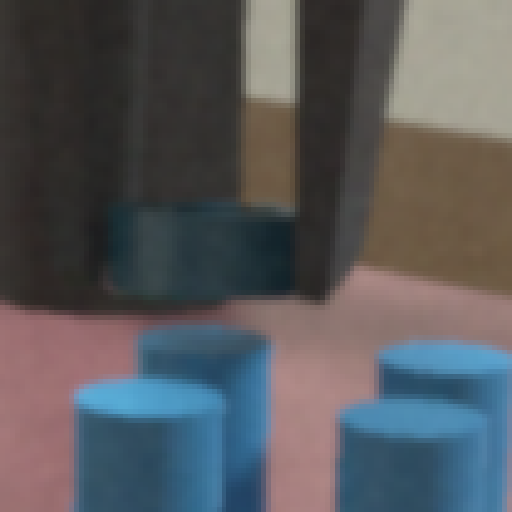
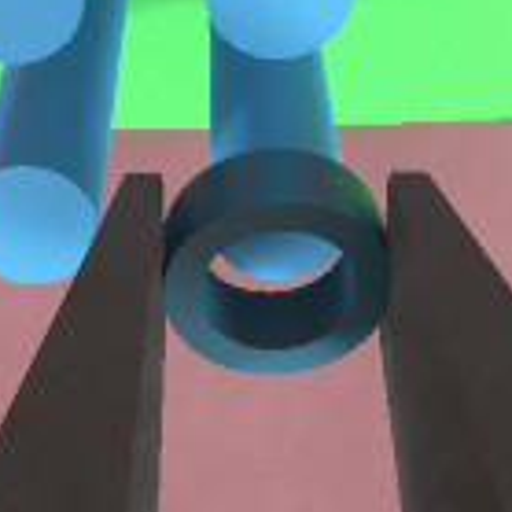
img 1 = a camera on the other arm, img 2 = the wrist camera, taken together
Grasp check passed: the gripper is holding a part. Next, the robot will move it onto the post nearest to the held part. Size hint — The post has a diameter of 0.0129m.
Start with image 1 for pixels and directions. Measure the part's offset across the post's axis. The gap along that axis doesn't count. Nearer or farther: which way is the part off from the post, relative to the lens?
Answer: Nearer
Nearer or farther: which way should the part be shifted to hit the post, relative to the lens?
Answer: Farther
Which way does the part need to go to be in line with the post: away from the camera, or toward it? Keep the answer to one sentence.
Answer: It needs to go away from the camera.
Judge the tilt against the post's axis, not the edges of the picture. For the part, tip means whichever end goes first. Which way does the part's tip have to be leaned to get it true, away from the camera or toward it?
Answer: Away
